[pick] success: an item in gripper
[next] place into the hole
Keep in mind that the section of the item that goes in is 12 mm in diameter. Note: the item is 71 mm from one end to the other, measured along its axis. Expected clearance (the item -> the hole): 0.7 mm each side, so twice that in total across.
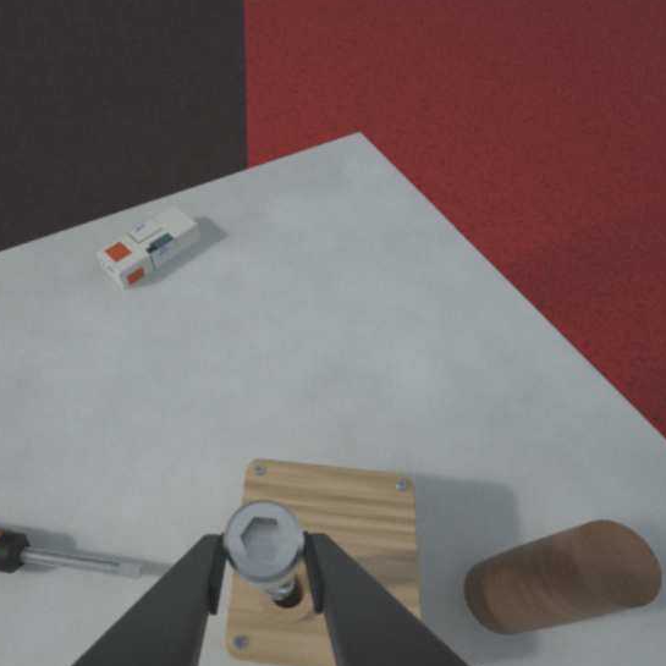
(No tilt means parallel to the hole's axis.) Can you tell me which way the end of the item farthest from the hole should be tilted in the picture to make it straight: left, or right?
Right
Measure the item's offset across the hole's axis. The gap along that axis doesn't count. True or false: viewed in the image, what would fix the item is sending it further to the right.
True
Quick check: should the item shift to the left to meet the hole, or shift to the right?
It should shift to the right.
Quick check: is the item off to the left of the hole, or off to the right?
It's off to the left.
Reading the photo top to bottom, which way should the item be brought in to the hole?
Toward the bottom
